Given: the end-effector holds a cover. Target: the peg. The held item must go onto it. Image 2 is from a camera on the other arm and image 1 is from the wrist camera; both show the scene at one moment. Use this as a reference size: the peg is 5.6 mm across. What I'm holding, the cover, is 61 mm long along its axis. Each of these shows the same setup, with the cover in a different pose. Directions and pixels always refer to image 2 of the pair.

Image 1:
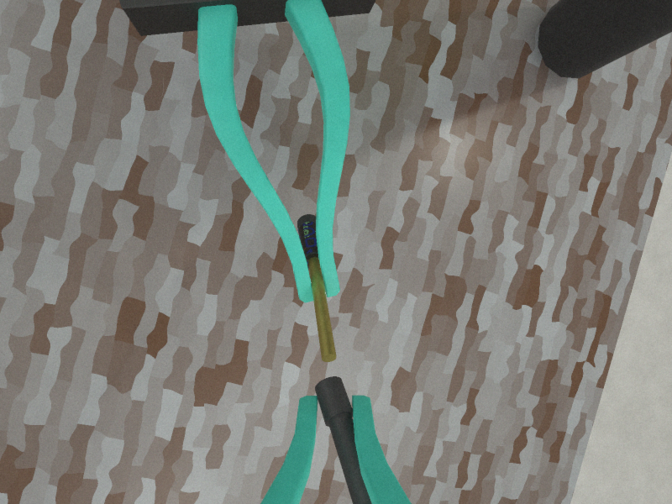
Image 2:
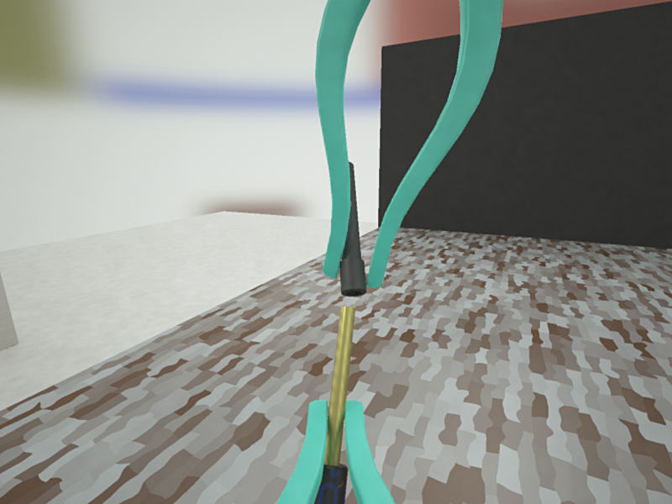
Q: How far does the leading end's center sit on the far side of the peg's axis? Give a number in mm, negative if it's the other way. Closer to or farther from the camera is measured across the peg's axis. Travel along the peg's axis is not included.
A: +5

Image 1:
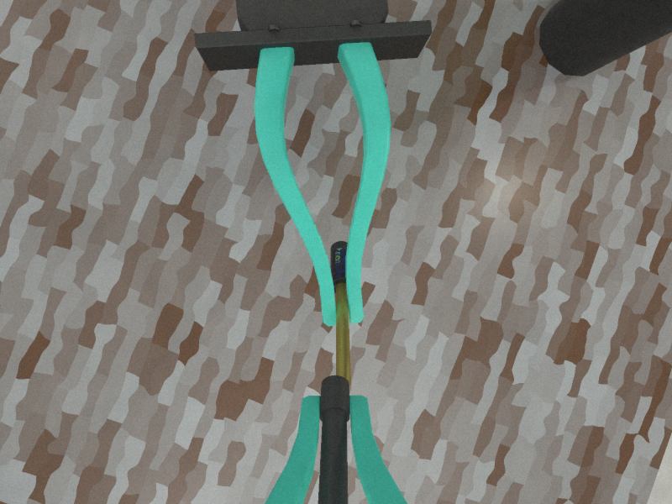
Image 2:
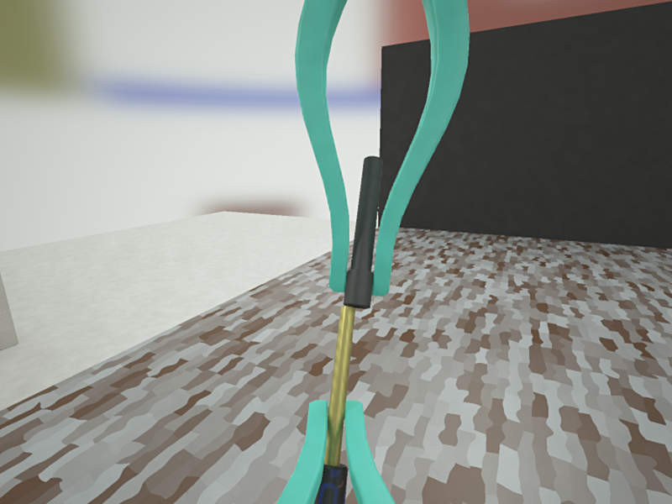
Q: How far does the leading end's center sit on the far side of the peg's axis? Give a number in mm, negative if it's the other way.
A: -1

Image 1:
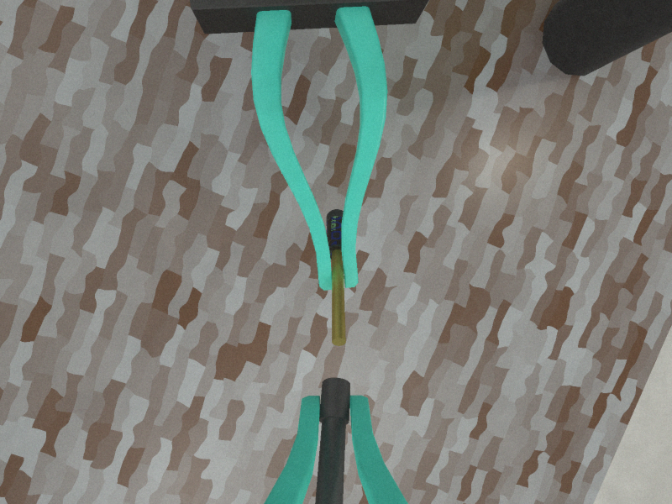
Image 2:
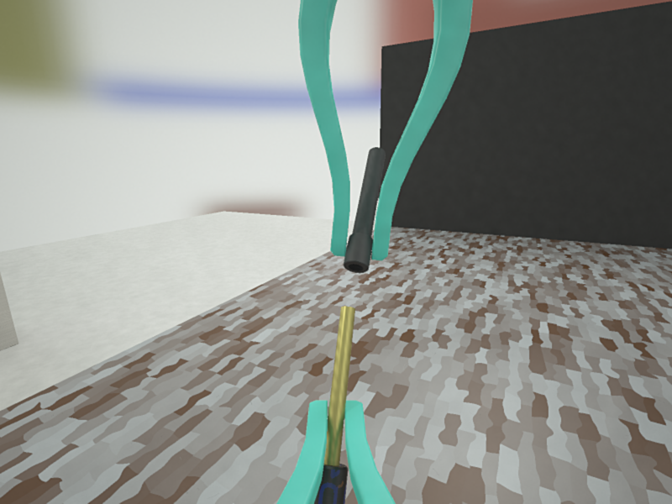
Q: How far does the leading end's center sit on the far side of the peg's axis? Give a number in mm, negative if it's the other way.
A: 0

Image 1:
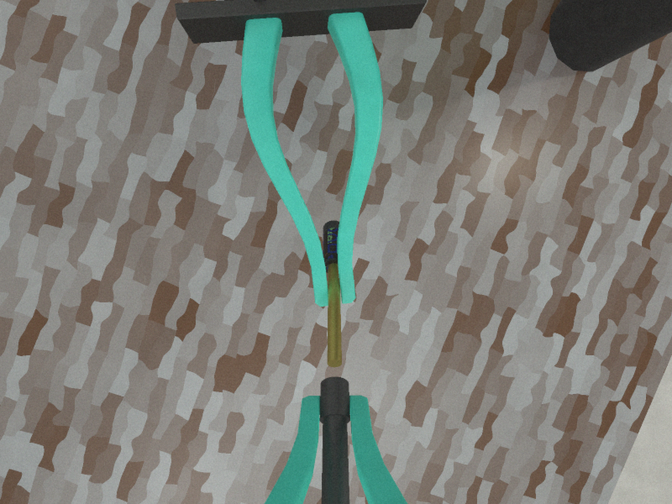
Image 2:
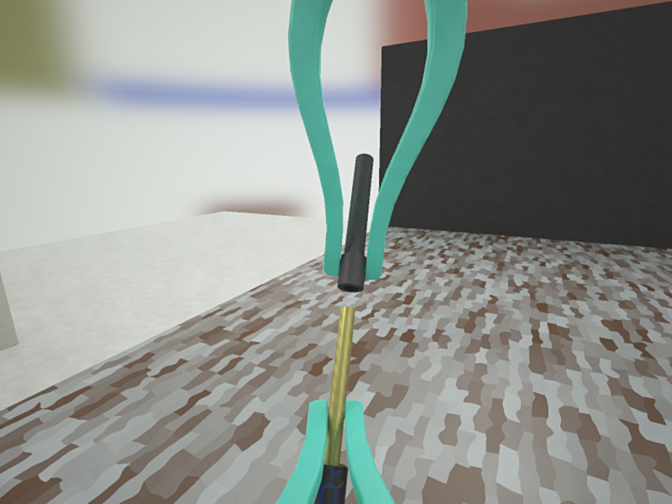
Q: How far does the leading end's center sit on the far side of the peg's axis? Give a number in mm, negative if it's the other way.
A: 0

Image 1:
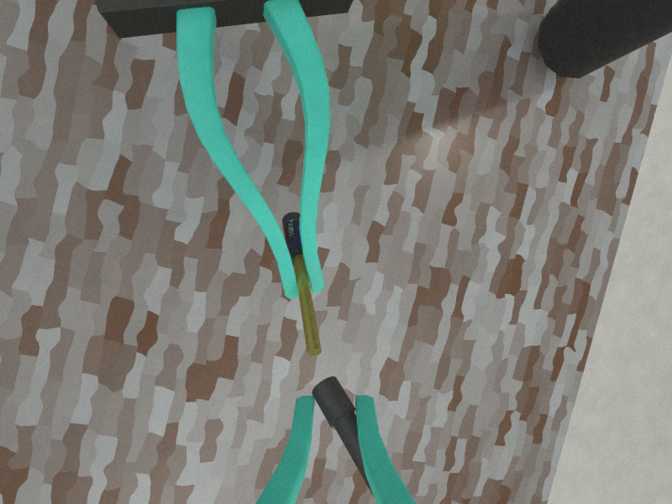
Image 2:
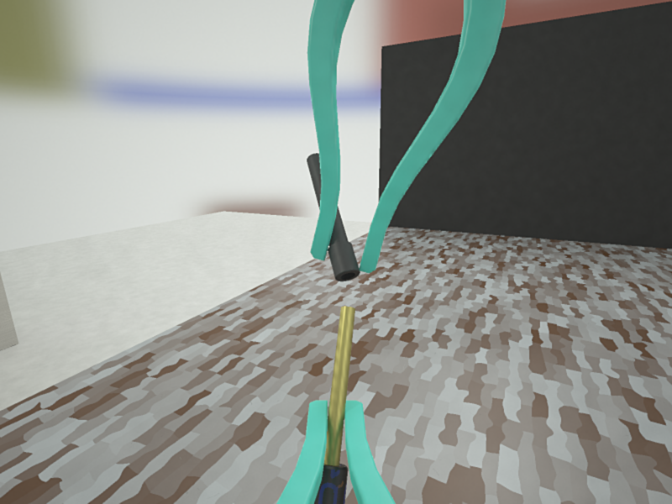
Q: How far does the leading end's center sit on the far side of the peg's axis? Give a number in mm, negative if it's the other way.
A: +1
